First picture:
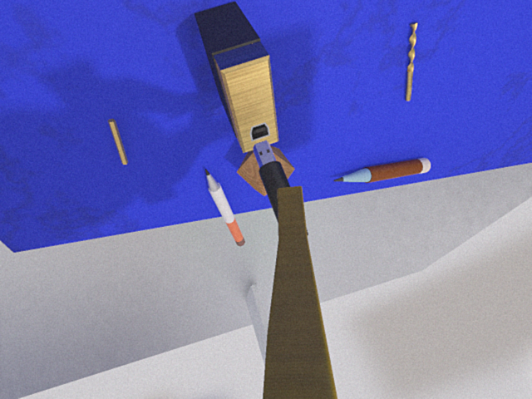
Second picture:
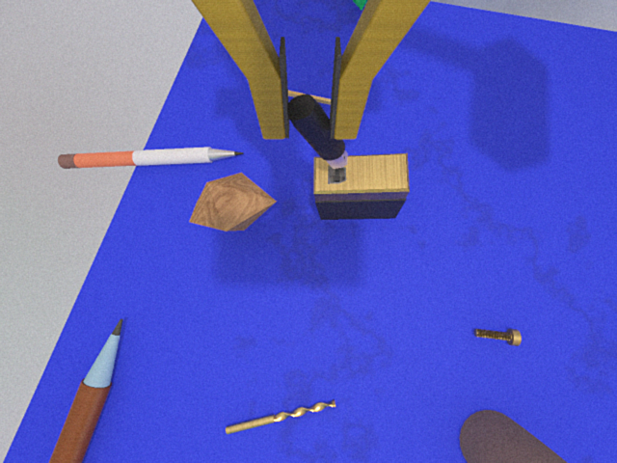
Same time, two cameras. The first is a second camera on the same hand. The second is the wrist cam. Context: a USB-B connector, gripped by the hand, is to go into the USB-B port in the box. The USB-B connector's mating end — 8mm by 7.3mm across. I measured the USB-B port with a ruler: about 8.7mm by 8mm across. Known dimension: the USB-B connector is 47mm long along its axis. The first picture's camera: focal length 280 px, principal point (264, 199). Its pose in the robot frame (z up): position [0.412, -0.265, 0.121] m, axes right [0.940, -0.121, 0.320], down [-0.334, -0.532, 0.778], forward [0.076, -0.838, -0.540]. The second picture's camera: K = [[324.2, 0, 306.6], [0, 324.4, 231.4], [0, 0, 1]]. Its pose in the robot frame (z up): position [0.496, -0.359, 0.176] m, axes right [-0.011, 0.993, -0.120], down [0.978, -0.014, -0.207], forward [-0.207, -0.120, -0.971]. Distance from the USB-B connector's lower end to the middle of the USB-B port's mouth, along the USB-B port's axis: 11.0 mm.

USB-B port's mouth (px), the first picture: (259, 131)
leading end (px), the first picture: (260, 145)
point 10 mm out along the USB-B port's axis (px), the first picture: (266, 145)
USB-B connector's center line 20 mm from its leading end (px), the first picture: (275, 182)
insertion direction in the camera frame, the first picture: [-0.32, -0.78, 0.54]
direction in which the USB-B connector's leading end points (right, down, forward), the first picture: [-0.34, -0.90, 0.29]
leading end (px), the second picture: (340, 160)
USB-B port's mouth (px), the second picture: (337, 174)
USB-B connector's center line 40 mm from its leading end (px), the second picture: (308, 117)
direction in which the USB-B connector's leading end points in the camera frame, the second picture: [0.39, 0.20, 0.90]
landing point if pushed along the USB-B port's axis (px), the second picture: (340, 169)
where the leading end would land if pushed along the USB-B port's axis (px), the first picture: (253, 130)
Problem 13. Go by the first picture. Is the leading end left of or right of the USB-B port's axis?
left
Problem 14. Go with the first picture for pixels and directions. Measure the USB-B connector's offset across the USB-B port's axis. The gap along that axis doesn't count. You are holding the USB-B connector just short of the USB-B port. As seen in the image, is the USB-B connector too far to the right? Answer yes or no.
No
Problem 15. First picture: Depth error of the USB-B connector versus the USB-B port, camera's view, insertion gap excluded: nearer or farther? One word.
nearer
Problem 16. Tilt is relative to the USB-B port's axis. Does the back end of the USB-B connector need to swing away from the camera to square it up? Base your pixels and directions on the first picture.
No
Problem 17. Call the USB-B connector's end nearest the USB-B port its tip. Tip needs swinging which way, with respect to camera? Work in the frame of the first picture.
Away from the camera.
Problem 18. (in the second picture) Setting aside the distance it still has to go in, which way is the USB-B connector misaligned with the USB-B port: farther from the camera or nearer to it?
Farther
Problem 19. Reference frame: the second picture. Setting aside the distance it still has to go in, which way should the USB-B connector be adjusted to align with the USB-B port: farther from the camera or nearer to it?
Nearer
